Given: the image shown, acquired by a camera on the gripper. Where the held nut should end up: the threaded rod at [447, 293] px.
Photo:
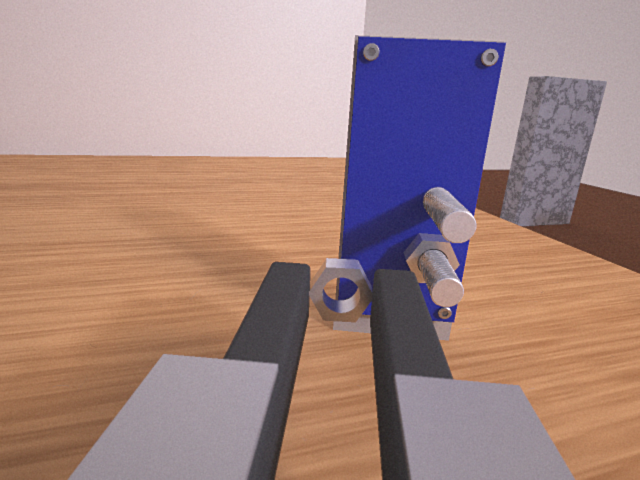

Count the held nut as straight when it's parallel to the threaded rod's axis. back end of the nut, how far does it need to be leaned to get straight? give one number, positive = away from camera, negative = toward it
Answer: +3°
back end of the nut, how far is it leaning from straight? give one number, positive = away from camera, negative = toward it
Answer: -3°
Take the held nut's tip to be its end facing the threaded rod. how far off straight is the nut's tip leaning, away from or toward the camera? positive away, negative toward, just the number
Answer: +3°
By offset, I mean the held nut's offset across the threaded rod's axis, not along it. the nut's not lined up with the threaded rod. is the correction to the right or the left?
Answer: to the right
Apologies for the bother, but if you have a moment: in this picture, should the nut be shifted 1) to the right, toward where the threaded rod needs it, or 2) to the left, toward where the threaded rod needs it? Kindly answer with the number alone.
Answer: 1
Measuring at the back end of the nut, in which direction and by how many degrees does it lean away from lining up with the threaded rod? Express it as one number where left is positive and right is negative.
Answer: -4°
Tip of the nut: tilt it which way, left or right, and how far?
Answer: 4° to the right
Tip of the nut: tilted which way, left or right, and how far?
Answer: 4° to the left
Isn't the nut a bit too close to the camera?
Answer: Yes
